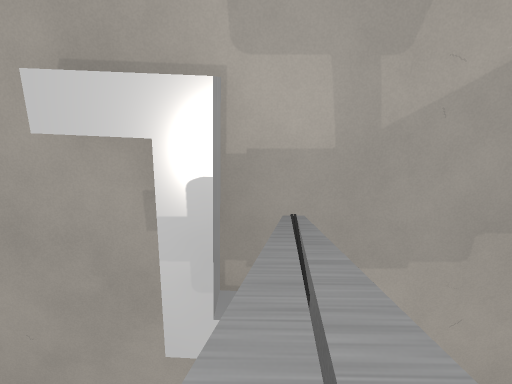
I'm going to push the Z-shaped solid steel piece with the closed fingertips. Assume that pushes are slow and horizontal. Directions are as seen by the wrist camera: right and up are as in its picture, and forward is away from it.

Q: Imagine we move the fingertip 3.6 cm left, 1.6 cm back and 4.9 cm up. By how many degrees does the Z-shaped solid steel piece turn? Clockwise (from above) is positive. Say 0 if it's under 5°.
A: -11

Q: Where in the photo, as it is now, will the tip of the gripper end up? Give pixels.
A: [182, 83]

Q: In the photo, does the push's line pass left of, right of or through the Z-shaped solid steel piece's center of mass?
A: Right of it

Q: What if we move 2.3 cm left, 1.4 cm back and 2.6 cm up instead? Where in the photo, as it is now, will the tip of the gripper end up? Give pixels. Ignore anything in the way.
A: [222, 157]

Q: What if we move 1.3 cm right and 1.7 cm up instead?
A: [327, 187]

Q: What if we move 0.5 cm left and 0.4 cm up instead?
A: [278, 225]

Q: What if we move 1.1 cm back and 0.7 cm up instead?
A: [296, 218]
